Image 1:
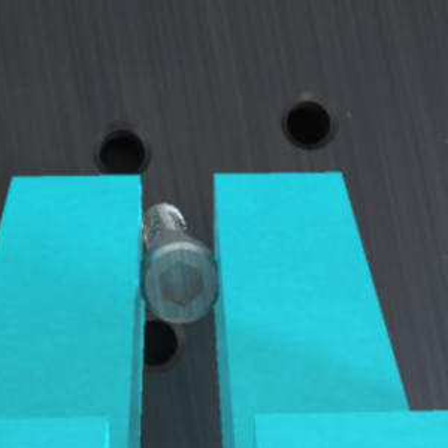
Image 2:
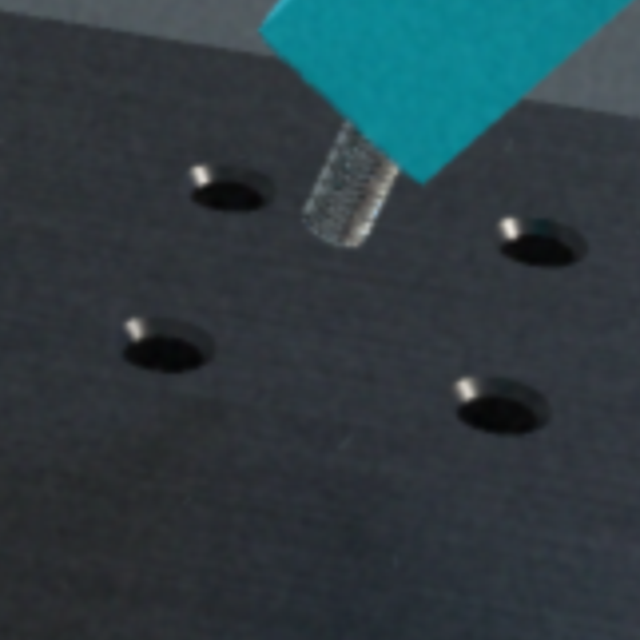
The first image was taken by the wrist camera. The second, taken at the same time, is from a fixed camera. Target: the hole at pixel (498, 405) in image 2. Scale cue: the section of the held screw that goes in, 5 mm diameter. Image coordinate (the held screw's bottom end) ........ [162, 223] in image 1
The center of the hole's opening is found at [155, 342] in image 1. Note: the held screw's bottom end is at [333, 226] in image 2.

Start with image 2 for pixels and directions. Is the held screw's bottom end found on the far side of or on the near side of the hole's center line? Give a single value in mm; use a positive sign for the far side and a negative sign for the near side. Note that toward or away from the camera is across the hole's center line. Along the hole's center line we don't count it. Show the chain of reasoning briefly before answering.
Tip at [333, 226], hole at [498, 405]
Gap along the axis ≈ 11.0 mm
Pushed straight in, it lands at [318, 354]
Its miss has a component of 26.7 px to the far side
Scale that way ≈ 7.12 px/mm
Offset = 26.7 / 7.12 = 3.8 mm
=> 3.8
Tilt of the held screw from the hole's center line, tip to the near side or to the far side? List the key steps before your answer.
If it were straight, the held screw would be seen about 61° from end-on
It's seen about 57° from end-on
Its back end leans 61 - 57 = 4° to the near side, so its tip points to the far side
=> far side
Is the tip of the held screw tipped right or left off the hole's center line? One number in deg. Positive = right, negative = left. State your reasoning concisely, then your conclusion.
Tip at [333, 226]
10 mm back along its center line: [383, 121]
If it were straight, that would be at [347, 106]
The difference has a component of 37.9 px right
At about 13.89 px/mm, that's 37.9 / 13.89 = 2.7 mm
Its back end leans asin(2.7 / 10) = 16° that way, so its tip points left
=> -16
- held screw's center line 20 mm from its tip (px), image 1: [173, 258]
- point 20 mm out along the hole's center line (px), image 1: [165, 341]
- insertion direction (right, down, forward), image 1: [-0.10, 0.12, 0.99]
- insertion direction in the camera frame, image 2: [-0.07, 0.91, 0.41]
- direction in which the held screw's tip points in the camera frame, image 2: [-0.33, 0.81, 0.49]
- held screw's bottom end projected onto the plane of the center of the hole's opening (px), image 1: [156, 232]
